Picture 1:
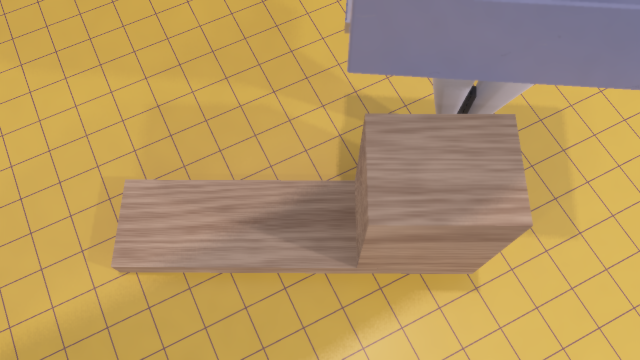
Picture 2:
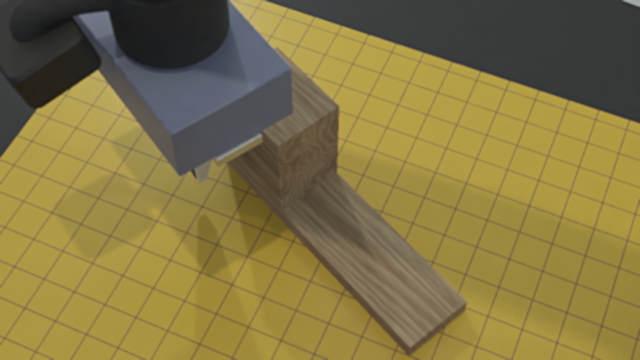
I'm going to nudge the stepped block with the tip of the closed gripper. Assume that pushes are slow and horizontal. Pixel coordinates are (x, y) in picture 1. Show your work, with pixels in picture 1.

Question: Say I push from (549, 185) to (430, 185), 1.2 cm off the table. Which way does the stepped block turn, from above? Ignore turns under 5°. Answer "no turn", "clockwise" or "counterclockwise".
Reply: Center of mass: (377, 209)
Looking along the push, its line passes 1.6 cm right of the center of mass.
Pushing on the right turns it counterclockwise.
Answer: counterclockwise
